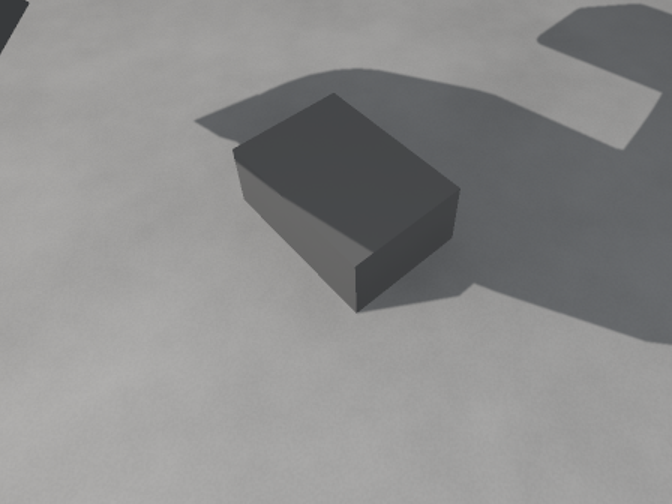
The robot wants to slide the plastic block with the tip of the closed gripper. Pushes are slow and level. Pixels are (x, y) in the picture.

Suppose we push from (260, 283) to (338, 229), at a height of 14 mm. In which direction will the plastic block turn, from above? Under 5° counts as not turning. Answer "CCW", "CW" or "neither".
CCW
